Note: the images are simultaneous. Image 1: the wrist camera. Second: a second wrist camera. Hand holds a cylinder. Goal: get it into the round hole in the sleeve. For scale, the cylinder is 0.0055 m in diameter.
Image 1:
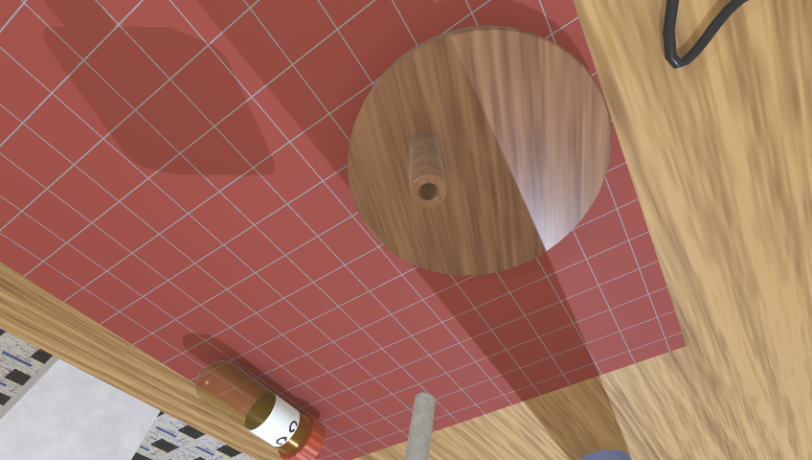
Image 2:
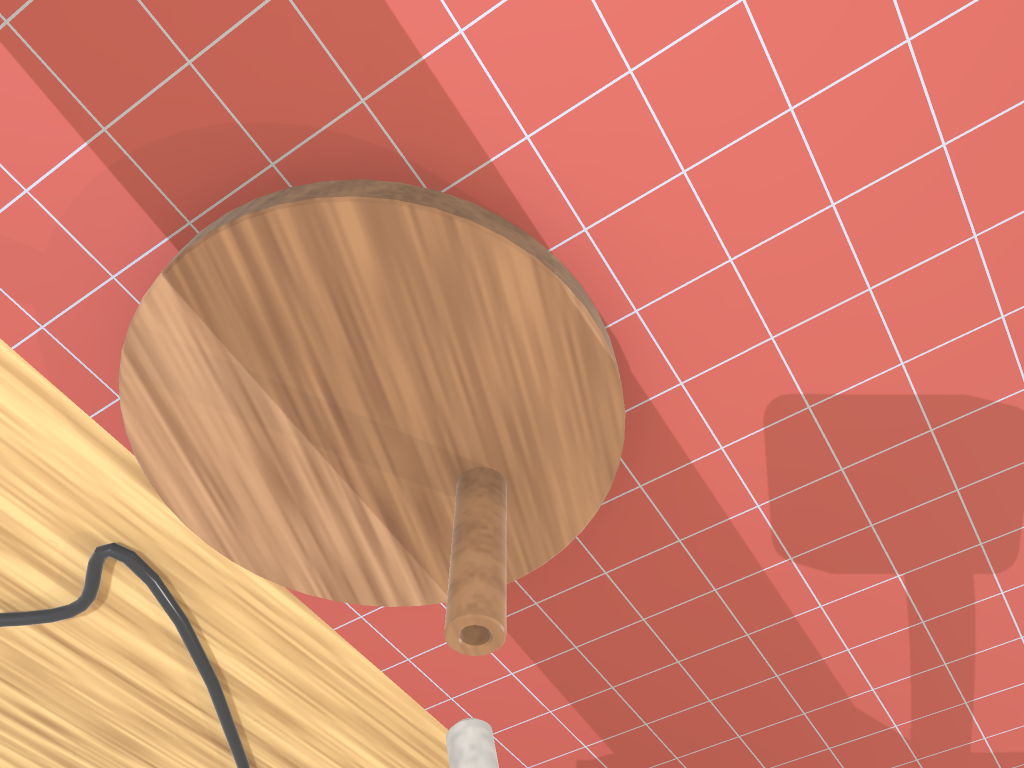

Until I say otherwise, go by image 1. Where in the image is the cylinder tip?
[425, 395]
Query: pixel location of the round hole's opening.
[428, 192]
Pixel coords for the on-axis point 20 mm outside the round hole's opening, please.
[432, 226]
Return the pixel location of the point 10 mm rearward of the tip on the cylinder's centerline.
[420, 434]
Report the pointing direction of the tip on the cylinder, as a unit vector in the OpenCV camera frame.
[0.17, -0.57, 0.80]
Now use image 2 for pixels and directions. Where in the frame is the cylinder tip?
[468, 728]
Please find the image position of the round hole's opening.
[475, 637]
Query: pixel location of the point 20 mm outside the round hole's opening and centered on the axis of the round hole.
[471, 732]
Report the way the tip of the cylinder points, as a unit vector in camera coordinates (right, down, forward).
[-0.18, -0.50, 0.85]
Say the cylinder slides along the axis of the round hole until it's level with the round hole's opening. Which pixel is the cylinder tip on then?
[479, 483]
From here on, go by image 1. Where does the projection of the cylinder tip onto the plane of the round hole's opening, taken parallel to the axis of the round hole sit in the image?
[421, 284]
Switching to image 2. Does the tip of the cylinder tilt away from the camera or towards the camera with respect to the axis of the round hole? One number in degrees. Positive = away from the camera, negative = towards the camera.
3
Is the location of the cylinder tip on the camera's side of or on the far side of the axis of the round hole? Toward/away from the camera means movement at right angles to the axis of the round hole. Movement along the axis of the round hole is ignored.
Camera's side
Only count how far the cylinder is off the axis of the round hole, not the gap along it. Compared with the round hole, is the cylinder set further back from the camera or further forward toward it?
Further forward
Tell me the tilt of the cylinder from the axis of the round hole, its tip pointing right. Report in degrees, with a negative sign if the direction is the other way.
-10
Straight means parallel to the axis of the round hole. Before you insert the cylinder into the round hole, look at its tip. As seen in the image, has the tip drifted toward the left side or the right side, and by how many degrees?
The left side, 10 degrees
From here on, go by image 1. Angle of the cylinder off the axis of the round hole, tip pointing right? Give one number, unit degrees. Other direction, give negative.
10
